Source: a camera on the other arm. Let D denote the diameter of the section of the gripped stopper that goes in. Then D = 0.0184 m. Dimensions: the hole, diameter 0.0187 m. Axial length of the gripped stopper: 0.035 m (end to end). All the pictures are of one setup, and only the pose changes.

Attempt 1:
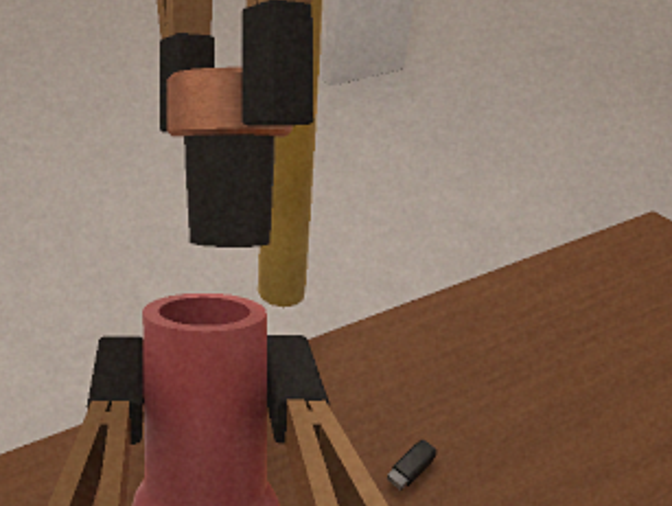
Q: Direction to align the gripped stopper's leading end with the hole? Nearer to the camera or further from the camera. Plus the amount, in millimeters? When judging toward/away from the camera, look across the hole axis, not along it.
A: 2 mm nearer
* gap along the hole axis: 14 mm

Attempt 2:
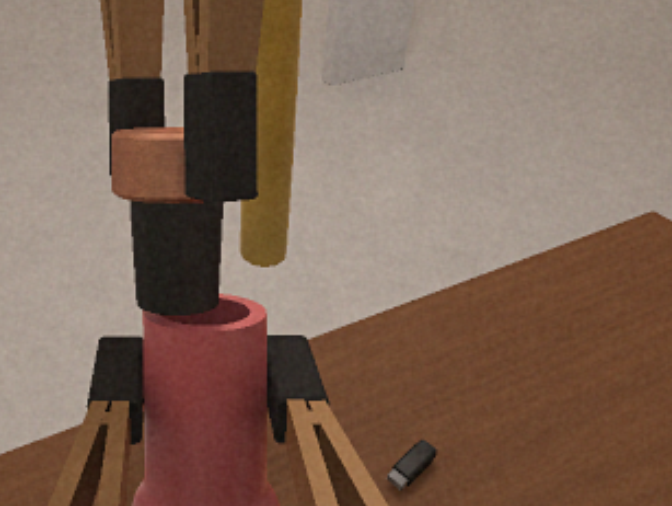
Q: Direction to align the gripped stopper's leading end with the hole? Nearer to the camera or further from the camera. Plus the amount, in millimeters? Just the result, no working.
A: 2 mm further
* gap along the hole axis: 2 mm

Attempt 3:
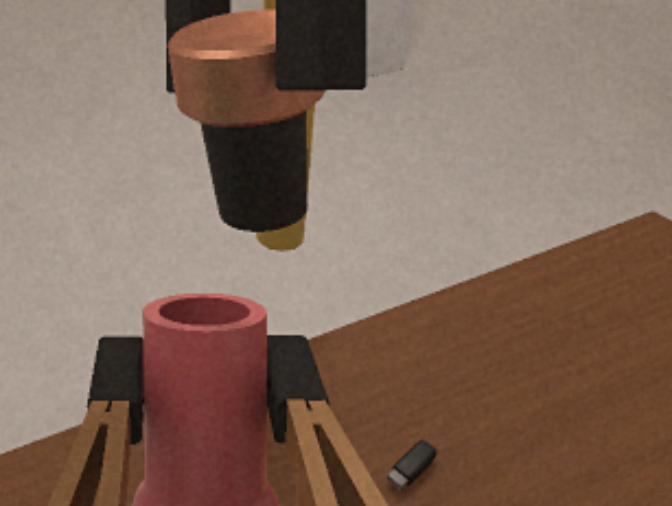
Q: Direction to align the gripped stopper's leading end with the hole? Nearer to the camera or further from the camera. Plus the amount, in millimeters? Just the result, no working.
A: 10 mm further
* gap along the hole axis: 23 mm

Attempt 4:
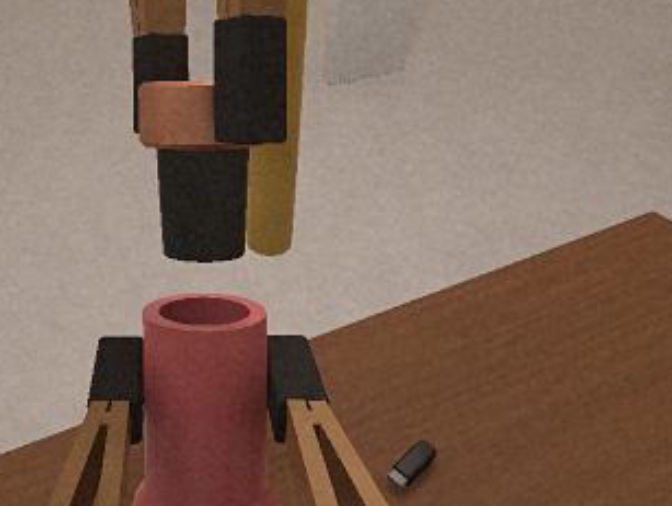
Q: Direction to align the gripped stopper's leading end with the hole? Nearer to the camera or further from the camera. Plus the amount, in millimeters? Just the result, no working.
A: 0 mm
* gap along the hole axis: 12 mm

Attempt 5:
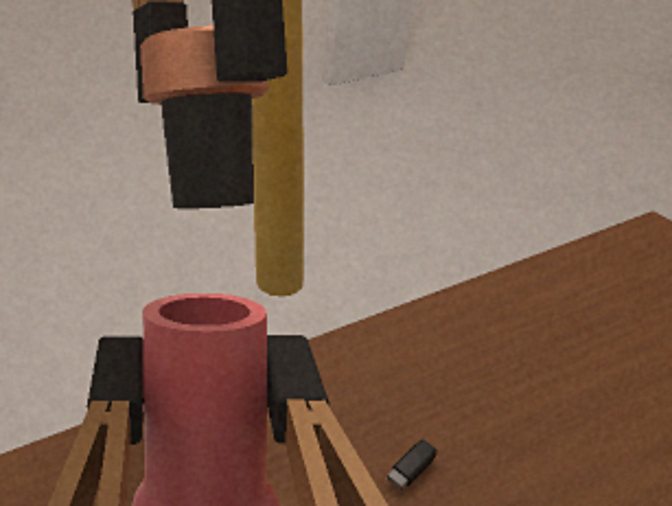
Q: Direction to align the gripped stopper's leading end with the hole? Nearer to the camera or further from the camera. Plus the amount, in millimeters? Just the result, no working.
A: 1 mm nearer
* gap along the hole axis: 21 mm

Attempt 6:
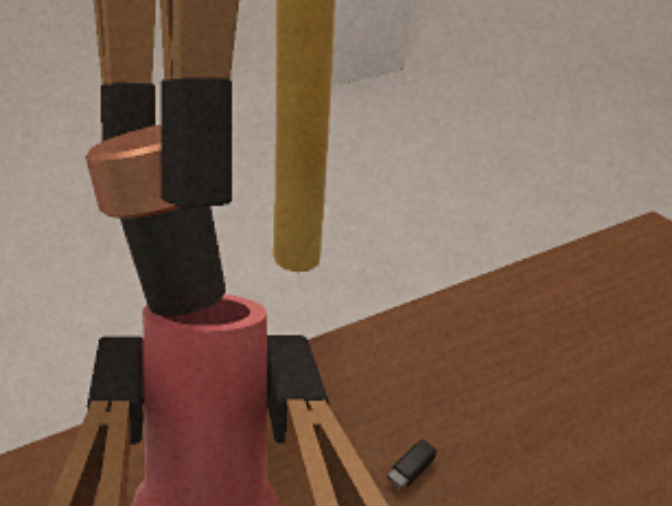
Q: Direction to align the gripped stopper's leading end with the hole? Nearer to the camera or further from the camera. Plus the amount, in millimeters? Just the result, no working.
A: 2 mm nearer
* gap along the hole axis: 2 mm

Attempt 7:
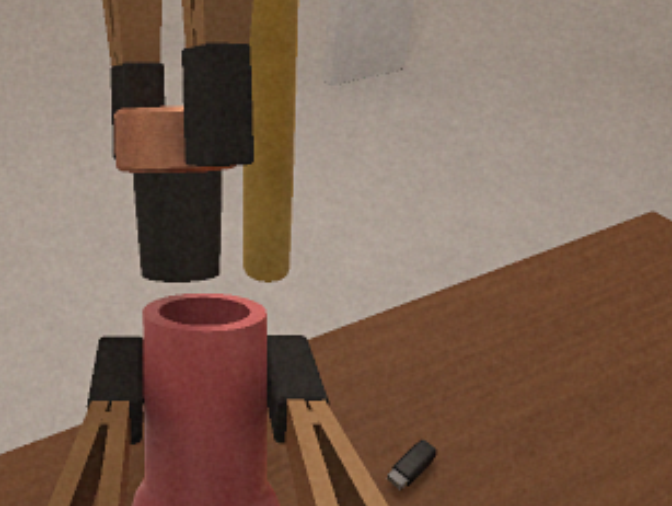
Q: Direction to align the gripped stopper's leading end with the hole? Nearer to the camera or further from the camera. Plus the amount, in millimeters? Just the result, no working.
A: 4 mm nearer
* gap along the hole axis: 7 mm

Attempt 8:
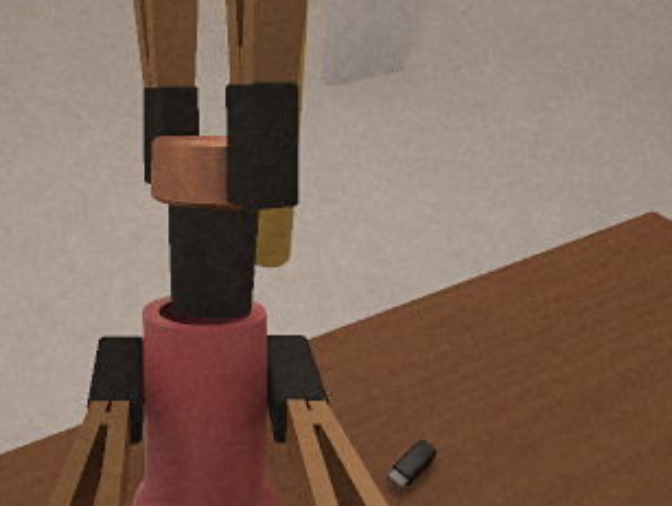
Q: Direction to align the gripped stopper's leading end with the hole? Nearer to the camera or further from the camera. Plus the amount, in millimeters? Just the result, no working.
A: 2 mm nearer
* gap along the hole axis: 0 mm
